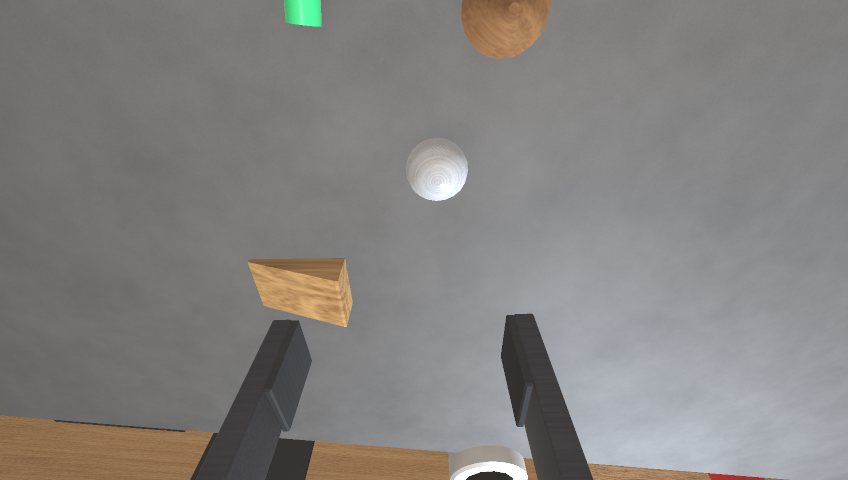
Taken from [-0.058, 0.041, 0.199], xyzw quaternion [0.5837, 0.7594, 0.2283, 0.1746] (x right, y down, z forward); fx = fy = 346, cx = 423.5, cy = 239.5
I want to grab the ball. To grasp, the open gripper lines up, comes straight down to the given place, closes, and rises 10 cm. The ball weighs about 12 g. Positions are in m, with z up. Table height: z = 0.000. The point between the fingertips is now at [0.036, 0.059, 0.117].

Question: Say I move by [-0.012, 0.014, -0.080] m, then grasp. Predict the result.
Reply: The fingers miss it, and close on air.

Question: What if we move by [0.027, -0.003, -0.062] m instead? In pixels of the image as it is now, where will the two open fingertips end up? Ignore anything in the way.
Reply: [328, 281] and [456, 277]

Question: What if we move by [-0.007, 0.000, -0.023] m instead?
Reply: [323, 283] and [498, 279]

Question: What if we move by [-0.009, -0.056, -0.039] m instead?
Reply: [195, 226] and [363, 221]

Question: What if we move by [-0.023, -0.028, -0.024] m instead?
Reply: [252, 233] and [442, 228]
